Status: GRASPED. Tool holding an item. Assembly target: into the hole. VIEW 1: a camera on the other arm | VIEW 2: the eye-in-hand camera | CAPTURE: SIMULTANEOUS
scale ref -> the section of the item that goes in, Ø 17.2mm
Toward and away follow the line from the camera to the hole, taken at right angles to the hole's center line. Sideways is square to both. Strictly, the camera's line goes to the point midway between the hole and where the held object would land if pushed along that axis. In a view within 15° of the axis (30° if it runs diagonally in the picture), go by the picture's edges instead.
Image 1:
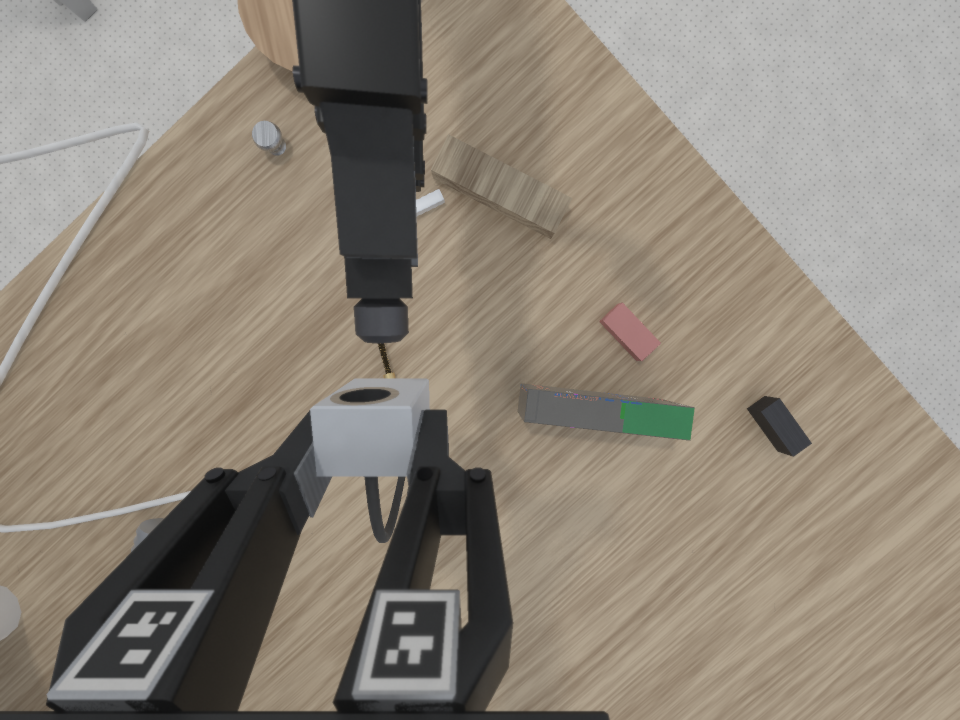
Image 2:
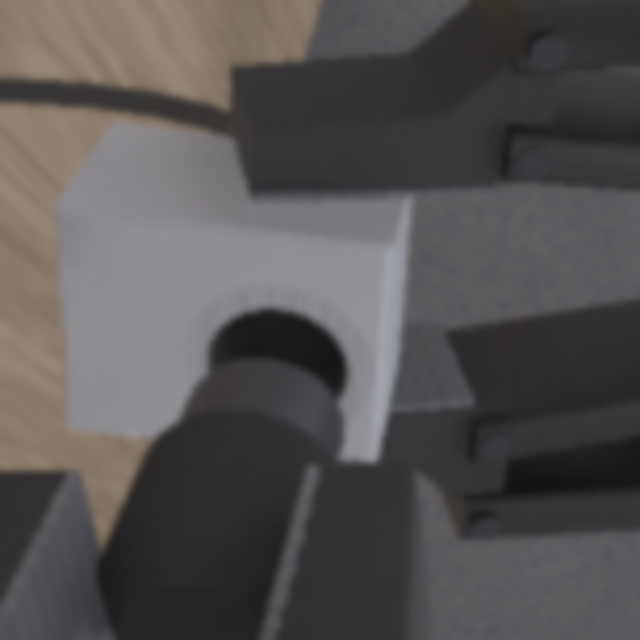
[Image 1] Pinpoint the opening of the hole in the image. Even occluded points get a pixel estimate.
[365, 395]
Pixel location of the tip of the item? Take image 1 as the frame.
[383, 341]
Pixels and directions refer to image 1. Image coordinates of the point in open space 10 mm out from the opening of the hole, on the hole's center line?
[363, 367]
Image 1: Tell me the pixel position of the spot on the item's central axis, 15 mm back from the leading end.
[380, 295]
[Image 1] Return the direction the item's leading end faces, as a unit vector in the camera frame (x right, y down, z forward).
[0.00, 0.98, 0.19]
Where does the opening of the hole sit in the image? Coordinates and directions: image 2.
[278, 367]
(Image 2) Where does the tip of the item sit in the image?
[269, 411]
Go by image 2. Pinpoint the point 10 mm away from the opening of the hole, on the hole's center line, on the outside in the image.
[261, 415]
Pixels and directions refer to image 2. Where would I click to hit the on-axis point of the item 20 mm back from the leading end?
[229, 531]
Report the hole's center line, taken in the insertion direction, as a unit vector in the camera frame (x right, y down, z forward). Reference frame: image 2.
[-0.01, -0.51, 0.86]
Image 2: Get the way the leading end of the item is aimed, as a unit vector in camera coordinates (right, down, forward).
[-0.01, -0.51, 0.86]
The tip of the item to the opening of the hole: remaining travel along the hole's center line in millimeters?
19.6 mm
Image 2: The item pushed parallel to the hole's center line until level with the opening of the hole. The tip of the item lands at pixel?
[301, 316]
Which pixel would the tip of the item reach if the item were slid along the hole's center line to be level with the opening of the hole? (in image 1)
[386, 397]
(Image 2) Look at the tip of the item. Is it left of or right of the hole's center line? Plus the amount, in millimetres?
0.7 mm right
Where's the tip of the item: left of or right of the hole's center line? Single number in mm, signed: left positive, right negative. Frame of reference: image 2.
-0.7
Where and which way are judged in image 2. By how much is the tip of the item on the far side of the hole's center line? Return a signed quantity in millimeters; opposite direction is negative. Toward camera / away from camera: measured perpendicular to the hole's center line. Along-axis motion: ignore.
-8.3
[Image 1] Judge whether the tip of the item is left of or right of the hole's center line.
Right
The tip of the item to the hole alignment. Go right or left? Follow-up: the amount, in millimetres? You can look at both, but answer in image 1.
6.8 mm left
